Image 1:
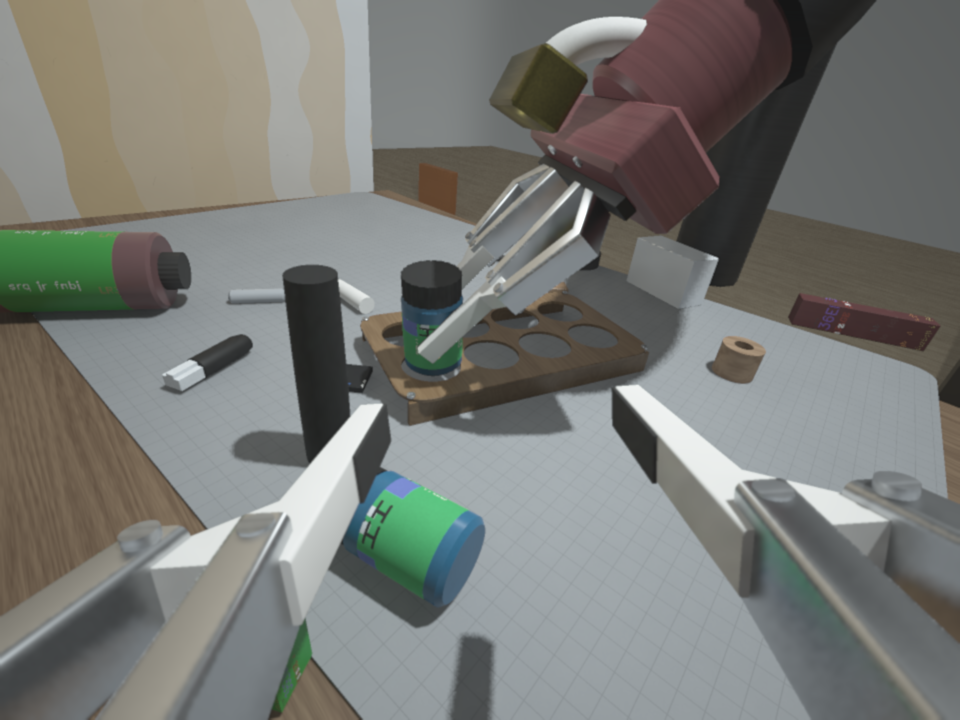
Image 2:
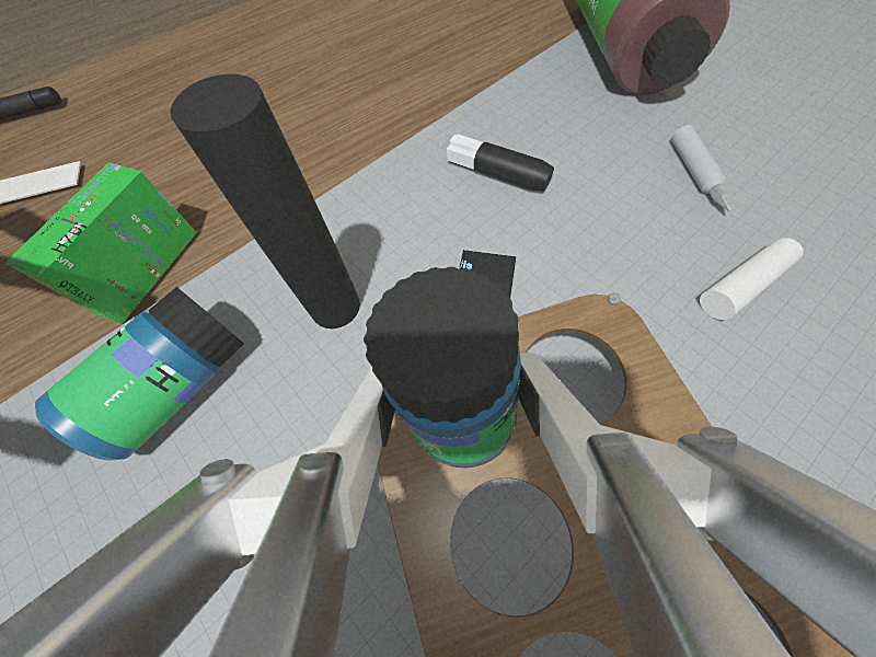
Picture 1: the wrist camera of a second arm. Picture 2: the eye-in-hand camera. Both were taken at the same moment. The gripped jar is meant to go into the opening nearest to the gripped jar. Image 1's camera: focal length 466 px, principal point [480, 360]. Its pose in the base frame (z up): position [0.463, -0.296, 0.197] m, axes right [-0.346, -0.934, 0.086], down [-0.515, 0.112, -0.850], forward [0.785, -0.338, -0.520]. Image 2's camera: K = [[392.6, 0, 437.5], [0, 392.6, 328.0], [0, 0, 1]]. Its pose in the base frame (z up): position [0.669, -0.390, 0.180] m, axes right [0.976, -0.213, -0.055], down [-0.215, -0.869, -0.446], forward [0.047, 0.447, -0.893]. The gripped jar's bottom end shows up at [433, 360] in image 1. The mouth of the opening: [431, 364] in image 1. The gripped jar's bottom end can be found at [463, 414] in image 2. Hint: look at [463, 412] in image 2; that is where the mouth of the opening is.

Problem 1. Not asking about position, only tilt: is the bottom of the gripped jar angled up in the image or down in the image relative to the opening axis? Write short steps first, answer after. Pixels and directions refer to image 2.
Bottom at [463, 414]
50 mm back along its center line: [442, 338]
If it were straight, that would be at [464, 350]
The difference has a component of 13.5 px up in the image
At about 4.56 px/mm, that's 13.5 / 4.56 = 3.0 mm
Its upper end leans asin(3.0 / 50) = 3° that way, so its bottom points down in the image
Final answer: Down
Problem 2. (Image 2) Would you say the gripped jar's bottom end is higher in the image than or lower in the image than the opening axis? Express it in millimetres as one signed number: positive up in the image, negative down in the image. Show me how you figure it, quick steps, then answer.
Bottom at [463, 414], opening at [463, 412]
Gap along the axis ≈ 2.5 mm
Pushed straight in, it lands at [463, 416]
Its miss has a component of 3.7 px down in the image
Scale that way ≈ 3.12 px/mm
Offset = 3.7 / 3.12 = 1.2 mm
Final answer: -1.2
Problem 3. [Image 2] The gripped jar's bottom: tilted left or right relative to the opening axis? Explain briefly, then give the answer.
Bottom at [463, 414]
50 mm back along its center line: [442, 338]
If it were straight, that would be at [464, 350]
The difference has a component of 22.3 px left
At about 5.0 px/mm, that's 22.3 / 5.0 = 4.5 mm
Its upper end leans asin(4.5 / 50) = 5° that way, so its bottom points right
Final answer: Right
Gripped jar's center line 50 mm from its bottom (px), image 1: [431, 280]
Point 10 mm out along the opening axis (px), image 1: [432, 349]
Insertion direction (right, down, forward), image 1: [-0.09, 0.85, 0.52]
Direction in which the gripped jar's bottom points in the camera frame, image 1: [-0.04, 0.80, 0.60]
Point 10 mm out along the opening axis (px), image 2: [463, 403]
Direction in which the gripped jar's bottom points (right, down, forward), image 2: [0.14, 0.49, 0.86]
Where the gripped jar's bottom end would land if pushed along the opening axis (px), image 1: [433, 364]
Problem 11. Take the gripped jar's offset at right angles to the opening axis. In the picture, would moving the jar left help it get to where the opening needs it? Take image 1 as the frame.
Yes
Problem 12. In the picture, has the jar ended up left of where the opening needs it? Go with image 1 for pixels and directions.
No
